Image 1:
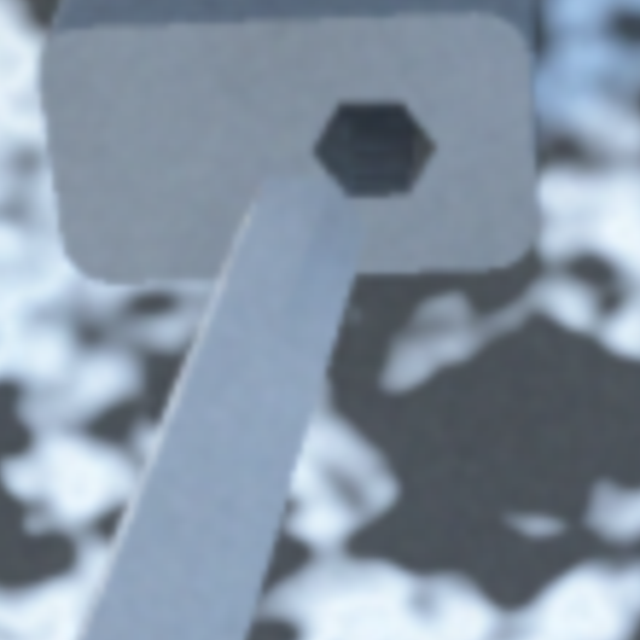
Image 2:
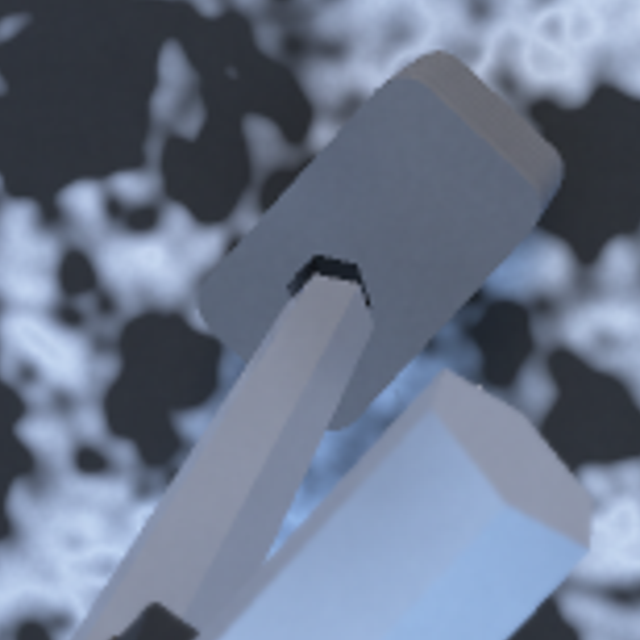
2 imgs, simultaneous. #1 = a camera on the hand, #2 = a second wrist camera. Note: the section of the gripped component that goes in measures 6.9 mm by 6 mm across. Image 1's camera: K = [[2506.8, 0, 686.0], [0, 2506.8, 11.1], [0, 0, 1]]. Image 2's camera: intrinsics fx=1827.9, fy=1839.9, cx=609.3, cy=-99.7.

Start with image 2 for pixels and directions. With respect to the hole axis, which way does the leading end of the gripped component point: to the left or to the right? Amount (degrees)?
6.0 deg left
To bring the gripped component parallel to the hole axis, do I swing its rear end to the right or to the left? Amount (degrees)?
6.0 deg left
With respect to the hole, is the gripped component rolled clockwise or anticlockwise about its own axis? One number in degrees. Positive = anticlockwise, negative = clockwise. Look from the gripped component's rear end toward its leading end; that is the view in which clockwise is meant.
0.0
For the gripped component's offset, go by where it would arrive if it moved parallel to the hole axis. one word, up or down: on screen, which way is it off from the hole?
up
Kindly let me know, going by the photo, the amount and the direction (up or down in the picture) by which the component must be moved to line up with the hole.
Down, 1.5 mm
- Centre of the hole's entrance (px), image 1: (374, 149)
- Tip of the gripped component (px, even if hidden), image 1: (305, 224)
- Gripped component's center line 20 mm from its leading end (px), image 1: (235, 421)
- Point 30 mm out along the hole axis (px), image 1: (337, 467)
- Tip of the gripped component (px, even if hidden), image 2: (330, 315)
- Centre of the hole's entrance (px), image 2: (328, 296)
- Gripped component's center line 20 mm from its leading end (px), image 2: (278, 408)
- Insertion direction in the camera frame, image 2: [0.12, -0.08, 0.99]
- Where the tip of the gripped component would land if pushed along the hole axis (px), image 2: (362, 278)
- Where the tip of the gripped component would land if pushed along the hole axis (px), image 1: (319, 135)
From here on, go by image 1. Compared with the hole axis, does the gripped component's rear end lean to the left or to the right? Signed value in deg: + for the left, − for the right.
4.9
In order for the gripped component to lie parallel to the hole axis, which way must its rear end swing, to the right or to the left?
Right
